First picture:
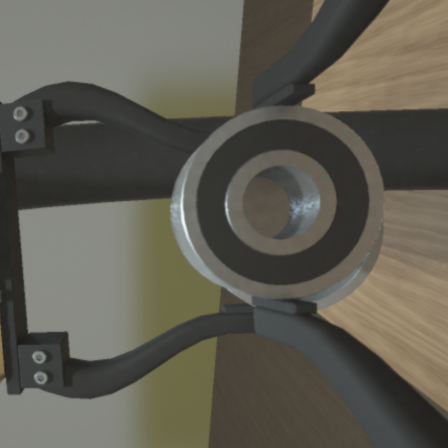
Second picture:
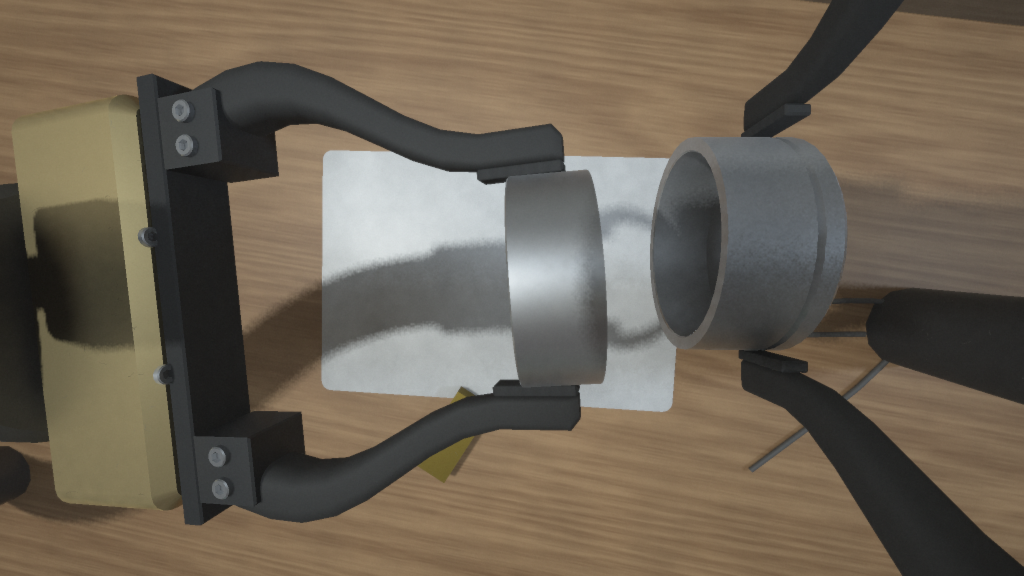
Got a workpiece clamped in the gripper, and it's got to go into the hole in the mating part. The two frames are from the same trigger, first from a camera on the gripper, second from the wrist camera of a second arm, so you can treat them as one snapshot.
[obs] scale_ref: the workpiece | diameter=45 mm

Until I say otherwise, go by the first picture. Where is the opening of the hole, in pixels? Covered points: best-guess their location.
(292, 233)
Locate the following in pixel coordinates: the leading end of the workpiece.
(256, 209)
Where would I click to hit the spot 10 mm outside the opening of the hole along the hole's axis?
(305, 234)
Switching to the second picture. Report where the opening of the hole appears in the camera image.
(679, 245)
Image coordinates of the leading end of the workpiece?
(591, 277)
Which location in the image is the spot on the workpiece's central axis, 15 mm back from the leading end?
(522, 282)
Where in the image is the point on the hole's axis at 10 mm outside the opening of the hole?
(640, 245)
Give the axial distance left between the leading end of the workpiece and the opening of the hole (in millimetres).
25.0 mm
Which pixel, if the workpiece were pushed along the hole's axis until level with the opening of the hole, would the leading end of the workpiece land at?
(708, 278)
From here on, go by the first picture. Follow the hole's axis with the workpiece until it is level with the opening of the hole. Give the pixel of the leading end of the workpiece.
(233, 210)
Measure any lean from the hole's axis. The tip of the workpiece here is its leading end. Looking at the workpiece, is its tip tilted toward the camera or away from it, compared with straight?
toward
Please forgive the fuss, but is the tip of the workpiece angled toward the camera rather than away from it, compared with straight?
Yes
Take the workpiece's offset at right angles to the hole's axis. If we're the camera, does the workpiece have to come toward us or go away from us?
away from us
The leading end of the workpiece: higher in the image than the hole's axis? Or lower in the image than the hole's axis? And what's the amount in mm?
Higher, 6.5 mm
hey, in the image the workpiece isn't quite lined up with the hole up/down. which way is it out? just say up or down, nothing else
up
